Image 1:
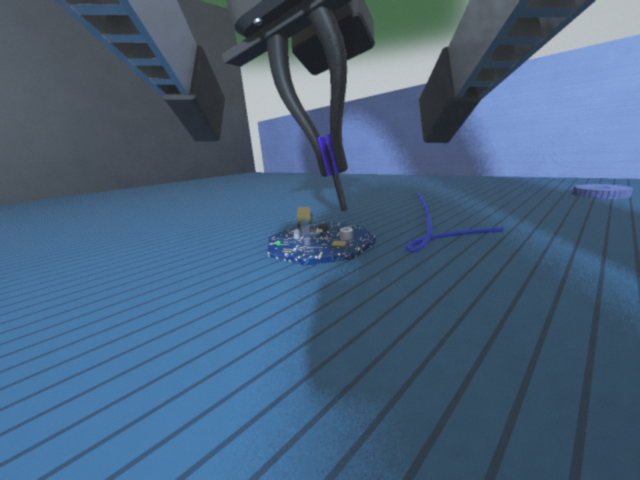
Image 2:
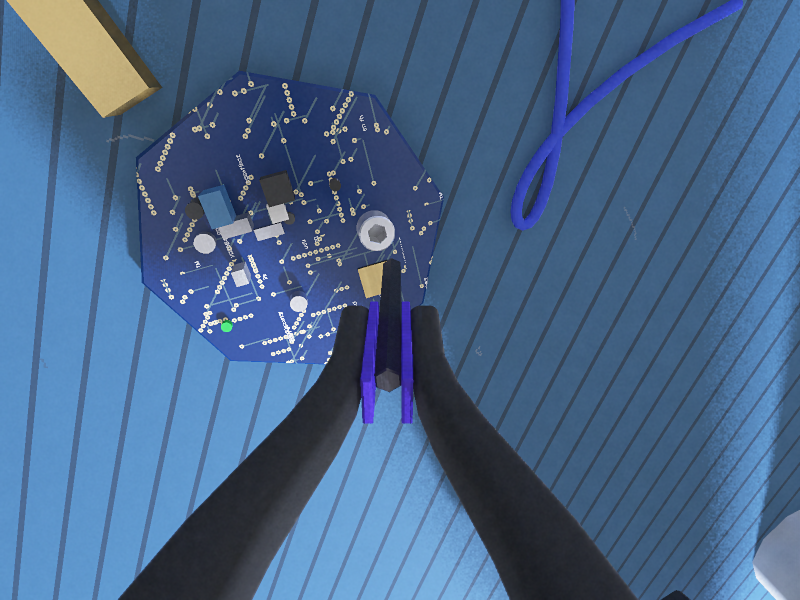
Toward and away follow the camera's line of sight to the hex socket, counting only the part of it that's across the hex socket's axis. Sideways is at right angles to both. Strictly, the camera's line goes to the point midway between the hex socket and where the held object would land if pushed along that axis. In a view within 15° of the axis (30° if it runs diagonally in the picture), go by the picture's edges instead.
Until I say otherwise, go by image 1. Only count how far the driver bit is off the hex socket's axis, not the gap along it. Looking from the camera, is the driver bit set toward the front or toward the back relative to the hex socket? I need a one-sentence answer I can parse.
It is set toward the front.
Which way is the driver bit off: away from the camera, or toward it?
toward
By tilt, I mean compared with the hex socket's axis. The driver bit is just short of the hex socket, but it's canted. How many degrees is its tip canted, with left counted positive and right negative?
-12°
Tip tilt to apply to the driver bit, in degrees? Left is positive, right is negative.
+12°
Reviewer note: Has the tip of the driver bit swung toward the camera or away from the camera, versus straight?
The tip has swung 2° toward the camera.
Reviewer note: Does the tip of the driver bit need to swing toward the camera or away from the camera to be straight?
The tip needs to swing 2° away from the camera.
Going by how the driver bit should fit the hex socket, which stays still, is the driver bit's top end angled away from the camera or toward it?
The top end is angled 2 degrees away from the camera.
